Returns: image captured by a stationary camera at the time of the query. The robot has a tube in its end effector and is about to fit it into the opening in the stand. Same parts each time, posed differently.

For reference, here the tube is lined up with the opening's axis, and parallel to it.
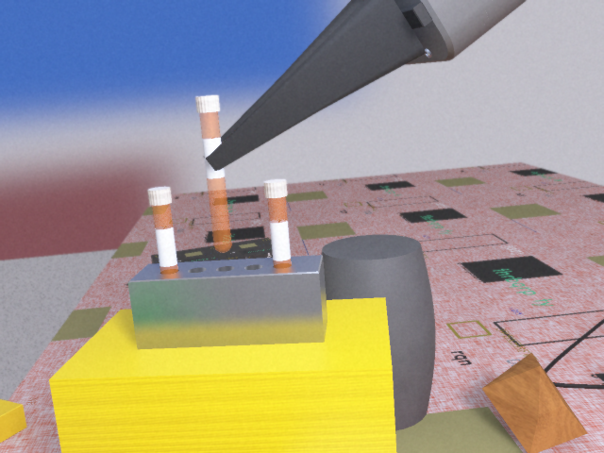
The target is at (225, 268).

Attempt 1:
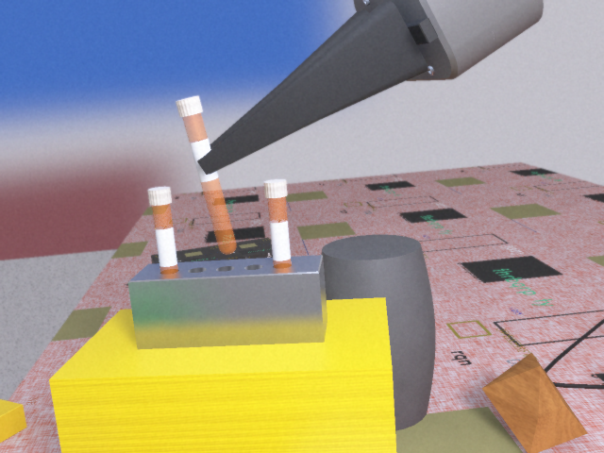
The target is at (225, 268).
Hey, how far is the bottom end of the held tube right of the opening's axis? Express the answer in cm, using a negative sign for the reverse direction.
0.31

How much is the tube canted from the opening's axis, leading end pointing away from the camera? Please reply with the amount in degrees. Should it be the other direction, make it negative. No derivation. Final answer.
1

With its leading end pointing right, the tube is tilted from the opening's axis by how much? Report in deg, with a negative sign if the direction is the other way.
9

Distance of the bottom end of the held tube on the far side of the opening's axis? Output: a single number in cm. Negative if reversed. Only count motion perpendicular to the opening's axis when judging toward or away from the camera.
-0.74
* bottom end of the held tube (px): (229, 253)
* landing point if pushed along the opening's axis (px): (231, 271)
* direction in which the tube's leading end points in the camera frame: [0.23, 0.94, 0.25]
